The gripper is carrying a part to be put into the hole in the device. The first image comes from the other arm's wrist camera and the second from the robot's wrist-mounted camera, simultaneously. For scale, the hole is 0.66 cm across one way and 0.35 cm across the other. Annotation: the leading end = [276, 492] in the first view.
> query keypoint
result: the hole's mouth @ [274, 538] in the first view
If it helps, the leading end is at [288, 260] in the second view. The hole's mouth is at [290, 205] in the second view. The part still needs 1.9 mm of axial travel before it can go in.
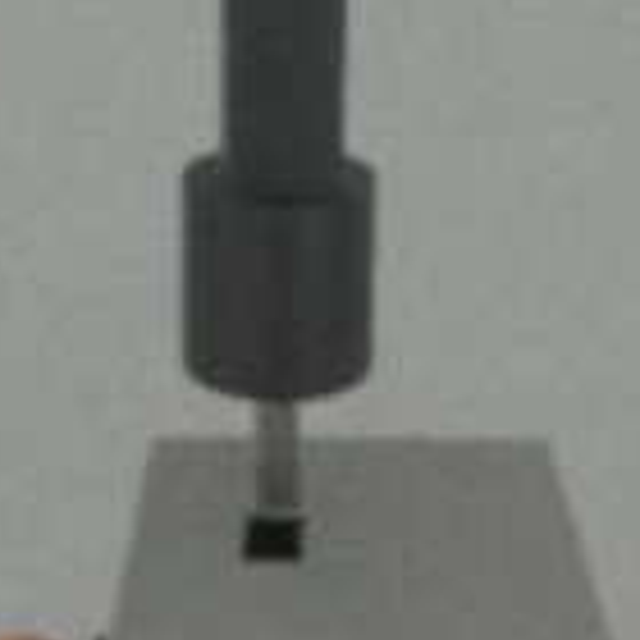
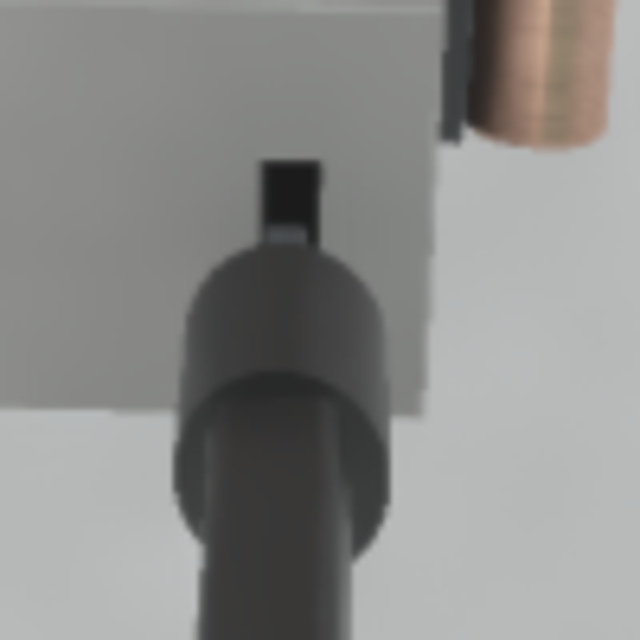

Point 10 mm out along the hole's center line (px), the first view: [275, 396]
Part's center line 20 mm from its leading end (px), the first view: [279, 210]
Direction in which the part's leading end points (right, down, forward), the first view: [-0.02, 0.99, 0.14]
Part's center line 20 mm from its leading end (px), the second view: [282, 452]
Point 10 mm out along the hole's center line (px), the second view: [287, 295]
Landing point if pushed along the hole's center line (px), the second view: [288, 243]
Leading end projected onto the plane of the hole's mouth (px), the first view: [275, 518]
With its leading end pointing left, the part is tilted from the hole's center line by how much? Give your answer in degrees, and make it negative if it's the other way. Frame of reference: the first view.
0
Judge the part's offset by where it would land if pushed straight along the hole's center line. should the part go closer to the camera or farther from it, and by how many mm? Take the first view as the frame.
closer to the camera, 3.1 mm
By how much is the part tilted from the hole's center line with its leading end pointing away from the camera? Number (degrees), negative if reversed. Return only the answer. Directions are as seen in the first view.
0
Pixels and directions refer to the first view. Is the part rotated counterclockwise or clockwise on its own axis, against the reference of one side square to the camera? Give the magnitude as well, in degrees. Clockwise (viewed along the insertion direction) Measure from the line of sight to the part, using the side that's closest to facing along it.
4° counterclockwise
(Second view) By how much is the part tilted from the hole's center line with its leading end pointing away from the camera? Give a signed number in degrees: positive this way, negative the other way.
0
